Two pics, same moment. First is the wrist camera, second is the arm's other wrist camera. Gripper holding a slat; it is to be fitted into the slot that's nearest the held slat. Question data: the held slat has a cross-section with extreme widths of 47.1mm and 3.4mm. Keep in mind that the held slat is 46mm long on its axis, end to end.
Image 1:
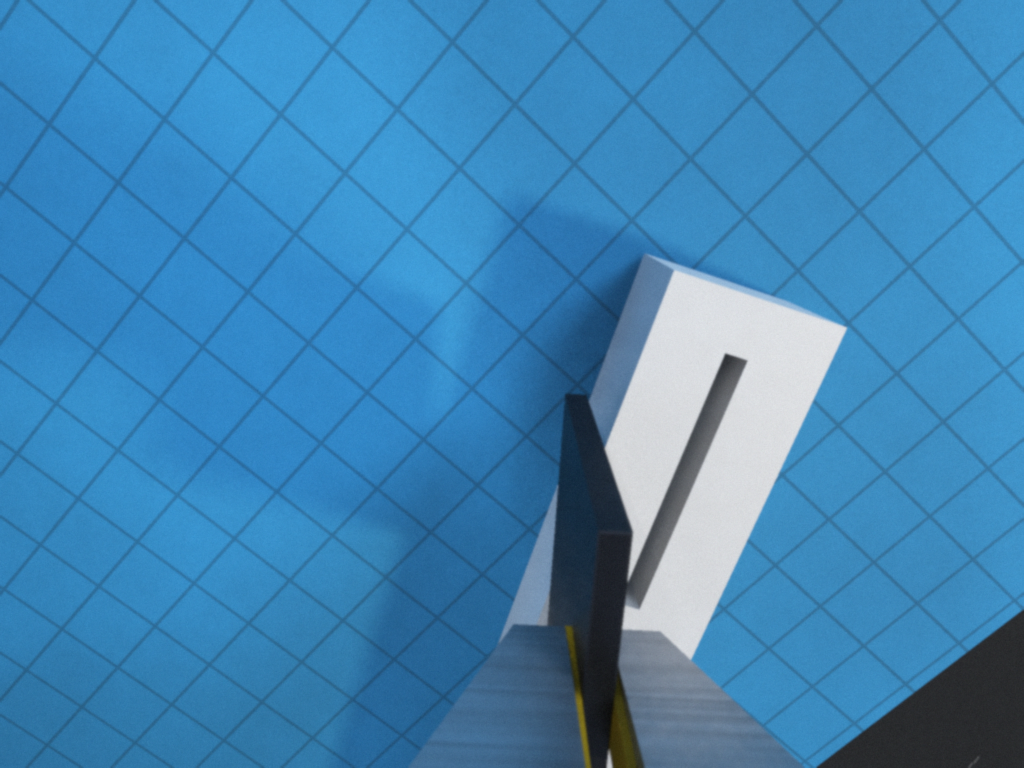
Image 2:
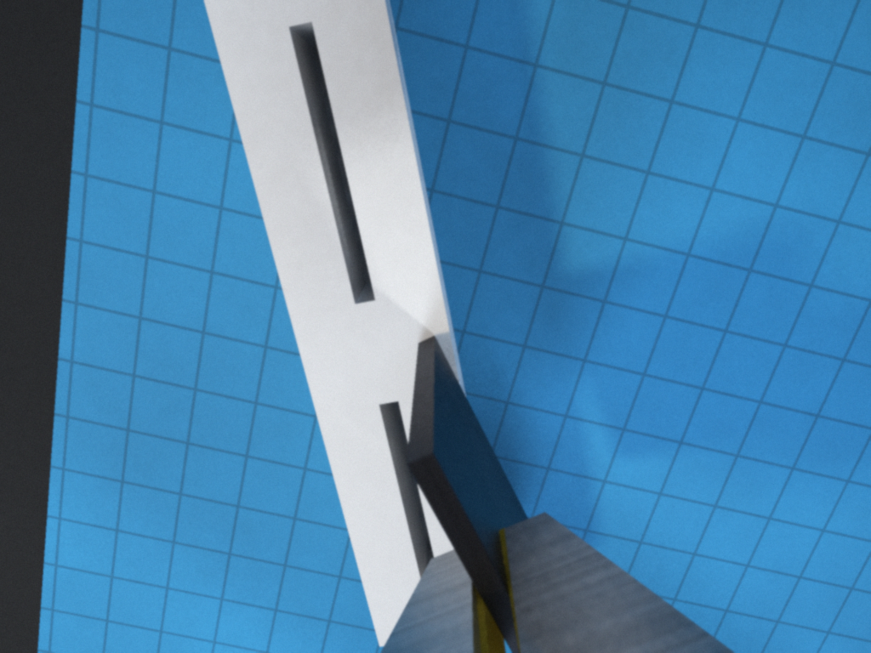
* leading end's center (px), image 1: [564, 526]
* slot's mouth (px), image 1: [679, 488]
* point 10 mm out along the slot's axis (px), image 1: [694, 516]
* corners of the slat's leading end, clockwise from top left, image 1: [564, 393], [586, 394], [564, 646], [545, 645]
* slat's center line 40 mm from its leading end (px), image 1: [589, 694]
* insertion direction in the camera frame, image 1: [0.01, -0.28, 0.96]
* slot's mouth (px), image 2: [413, 507]
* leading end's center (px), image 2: [479, 440]
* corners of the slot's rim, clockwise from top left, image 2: [378, 404], [398, 401], [443, 600], [426, 603]
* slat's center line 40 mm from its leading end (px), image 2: [499, 580]
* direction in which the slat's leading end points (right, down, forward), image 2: [0.01, -0.28, 0.96]
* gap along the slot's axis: 0.1 mm
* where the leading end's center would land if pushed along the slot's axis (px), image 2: [479, 440]
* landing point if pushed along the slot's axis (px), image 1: [564, 526]
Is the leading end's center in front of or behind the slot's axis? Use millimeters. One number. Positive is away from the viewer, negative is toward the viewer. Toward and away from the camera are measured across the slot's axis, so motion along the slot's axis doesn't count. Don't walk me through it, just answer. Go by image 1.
0.4
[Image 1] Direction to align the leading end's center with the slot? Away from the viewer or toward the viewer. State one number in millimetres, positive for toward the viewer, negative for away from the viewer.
0.4
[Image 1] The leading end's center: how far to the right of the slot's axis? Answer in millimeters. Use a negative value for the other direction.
-20.2
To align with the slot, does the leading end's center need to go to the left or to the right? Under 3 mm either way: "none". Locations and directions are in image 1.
right
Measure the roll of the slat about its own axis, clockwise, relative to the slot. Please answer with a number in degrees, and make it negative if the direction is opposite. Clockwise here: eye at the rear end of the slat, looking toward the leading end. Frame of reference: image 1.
-15
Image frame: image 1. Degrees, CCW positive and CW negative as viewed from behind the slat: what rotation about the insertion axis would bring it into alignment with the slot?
-15°
